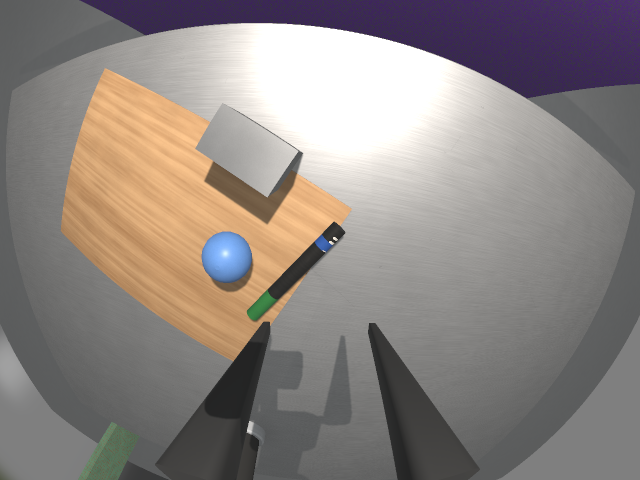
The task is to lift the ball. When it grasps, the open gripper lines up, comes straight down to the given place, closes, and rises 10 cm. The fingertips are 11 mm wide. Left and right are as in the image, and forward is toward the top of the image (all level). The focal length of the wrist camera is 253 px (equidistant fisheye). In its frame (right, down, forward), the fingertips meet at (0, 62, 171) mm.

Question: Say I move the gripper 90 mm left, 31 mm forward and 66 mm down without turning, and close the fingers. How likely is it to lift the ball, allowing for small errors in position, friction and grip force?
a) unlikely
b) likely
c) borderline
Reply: b

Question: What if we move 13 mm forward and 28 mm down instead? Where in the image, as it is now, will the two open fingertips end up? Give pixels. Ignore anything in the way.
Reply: (274, 291) and (364, 292)

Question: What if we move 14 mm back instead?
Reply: (272, 341) and (366, 342)

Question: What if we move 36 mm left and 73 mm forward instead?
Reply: (206, 226) and (317, 227)

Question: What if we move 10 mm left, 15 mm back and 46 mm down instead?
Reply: (269, 307) and (347, 309)

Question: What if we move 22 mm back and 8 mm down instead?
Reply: (274, 341) and (364, 342)

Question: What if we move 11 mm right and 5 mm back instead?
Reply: (285, 332) and (382, 332)

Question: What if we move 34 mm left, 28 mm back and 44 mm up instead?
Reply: (216, 391) and (321, 401)

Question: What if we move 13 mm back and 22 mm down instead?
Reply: (276, 322) and (362, 323)
